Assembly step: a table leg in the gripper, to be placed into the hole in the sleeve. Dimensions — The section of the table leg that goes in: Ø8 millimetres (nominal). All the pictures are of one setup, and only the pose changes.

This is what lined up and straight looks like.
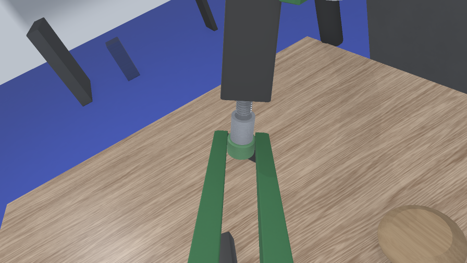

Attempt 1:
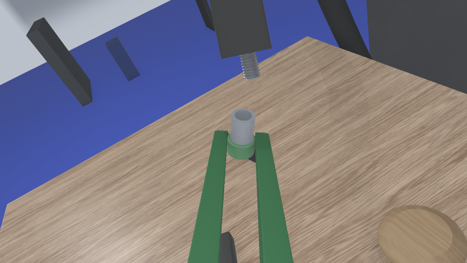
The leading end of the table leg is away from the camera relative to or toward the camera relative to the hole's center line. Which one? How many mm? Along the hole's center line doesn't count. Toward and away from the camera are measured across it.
away, 6.1 mm

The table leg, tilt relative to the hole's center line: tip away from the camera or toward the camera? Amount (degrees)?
toward, 14°

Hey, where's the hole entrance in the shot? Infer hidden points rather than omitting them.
(243, 115)

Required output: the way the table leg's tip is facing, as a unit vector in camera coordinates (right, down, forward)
[0.22, 0.89, 0.40]

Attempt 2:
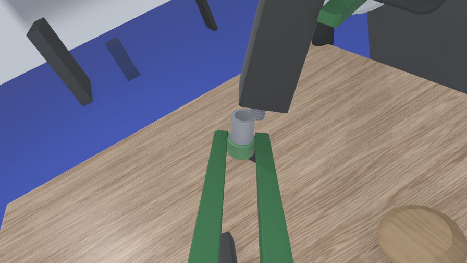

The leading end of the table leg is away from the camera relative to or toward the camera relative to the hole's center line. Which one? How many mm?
toward, 0.4 mm

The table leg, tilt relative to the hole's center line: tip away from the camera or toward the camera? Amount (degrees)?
away, 5°

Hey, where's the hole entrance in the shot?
(243, 115)

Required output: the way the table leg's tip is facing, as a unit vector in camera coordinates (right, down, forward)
[-0.16, 0.70, 0.69]

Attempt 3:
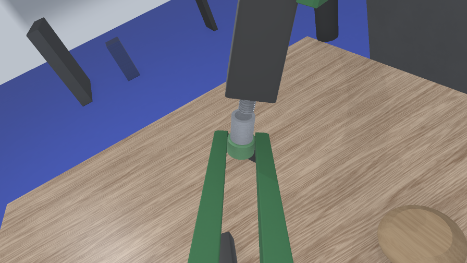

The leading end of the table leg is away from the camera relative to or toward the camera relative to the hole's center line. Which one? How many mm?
toward, 1.5 mm

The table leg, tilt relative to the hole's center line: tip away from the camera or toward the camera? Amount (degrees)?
away, 2°

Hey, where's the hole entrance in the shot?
(243, 115)

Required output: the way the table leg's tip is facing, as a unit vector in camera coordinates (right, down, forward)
[-0.12, 0.74, 0.66]

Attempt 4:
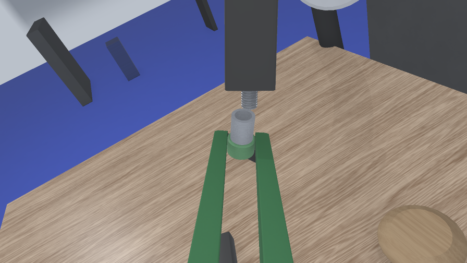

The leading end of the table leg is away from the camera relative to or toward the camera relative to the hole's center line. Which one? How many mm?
away, 1.4 mm

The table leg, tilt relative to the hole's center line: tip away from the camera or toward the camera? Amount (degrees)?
toward, 7°

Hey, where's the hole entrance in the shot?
(243, 115)

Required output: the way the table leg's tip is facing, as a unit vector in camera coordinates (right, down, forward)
[0.02, 0.84, 0.54]

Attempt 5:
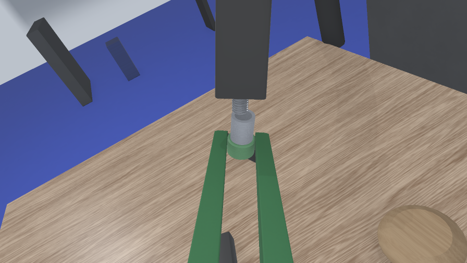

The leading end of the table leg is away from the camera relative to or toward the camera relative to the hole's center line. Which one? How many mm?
toward, 0.9 mm

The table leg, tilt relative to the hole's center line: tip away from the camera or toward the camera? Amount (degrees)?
toward, 1°

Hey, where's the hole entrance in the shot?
(243, 115)

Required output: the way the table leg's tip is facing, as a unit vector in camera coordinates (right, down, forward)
[-0.01, 0.79, 0.62]

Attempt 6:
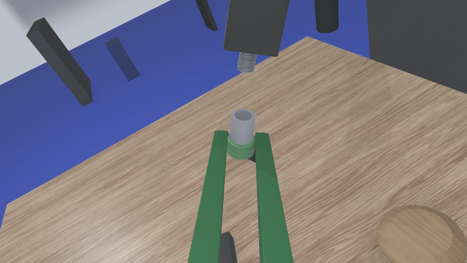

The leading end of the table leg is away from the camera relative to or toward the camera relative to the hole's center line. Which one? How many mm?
away, 2.3 mm

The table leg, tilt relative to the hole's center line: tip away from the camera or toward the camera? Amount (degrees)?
away, 2°

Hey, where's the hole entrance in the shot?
(243, 115)

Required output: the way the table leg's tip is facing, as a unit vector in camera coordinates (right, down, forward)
[-0.13, 0.74, 0.66]

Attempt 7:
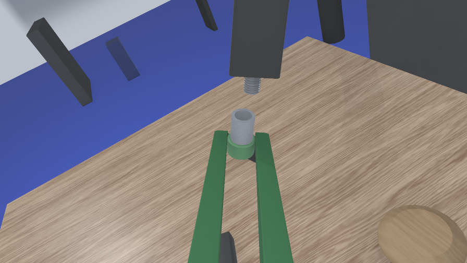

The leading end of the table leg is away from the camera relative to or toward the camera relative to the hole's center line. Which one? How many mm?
away, 5.7 mm

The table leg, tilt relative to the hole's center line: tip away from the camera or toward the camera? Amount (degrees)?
0°

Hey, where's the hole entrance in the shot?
(243, 115)

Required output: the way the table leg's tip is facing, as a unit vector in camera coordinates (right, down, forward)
[-0.04, 0.77, 0.63]
